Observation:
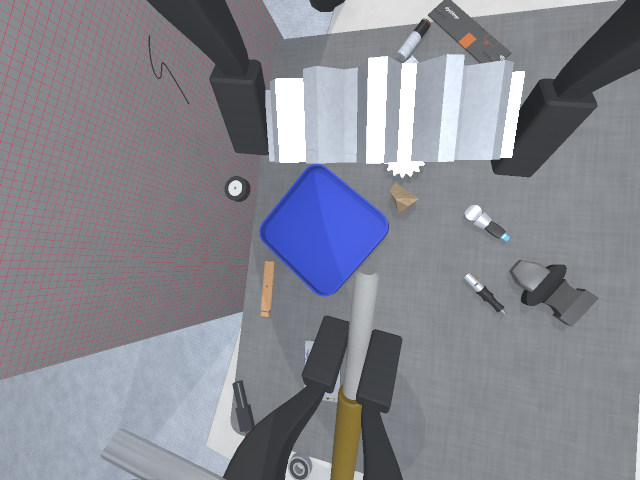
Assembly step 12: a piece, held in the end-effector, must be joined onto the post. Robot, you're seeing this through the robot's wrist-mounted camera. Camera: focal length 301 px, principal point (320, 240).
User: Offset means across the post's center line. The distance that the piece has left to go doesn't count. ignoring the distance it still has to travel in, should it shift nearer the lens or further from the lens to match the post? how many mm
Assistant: nearer the lens, 4.8 mm
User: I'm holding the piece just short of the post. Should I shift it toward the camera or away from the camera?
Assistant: I should shift it toward the camera.
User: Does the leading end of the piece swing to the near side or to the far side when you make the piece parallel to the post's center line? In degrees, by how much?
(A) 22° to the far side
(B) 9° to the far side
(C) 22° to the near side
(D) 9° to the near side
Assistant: B
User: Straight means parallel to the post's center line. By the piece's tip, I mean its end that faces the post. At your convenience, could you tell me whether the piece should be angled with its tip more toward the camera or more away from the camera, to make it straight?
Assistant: Away
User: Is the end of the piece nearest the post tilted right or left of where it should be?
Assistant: right
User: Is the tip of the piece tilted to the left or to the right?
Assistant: The tip is tilted to the right.
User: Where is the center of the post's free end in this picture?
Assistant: (367, 270)
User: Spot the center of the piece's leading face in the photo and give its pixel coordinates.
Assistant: (381, 158)
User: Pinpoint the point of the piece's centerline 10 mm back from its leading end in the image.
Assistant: (383, 110)
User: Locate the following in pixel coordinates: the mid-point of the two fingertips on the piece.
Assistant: (379, 154)
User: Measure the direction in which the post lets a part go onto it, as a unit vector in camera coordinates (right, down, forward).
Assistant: [-0.04, 0.90, 0.44]
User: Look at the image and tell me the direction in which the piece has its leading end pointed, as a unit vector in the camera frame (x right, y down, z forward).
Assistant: [0.02, 0.96, 0.29]
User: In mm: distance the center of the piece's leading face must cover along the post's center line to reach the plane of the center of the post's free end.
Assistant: 26.9 mm
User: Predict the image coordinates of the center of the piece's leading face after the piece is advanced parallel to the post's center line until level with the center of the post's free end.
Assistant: (368, 261)
